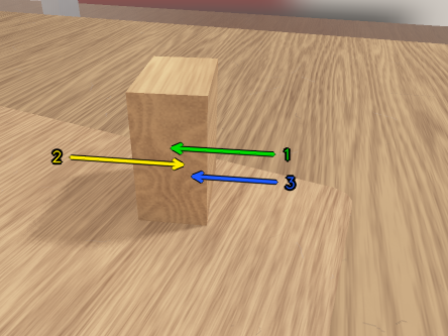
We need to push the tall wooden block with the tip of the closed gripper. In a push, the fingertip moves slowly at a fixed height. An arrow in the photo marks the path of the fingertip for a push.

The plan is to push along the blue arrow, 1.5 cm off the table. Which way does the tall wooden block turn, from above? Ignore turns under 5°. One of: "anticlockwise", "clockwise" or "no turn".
clockwise
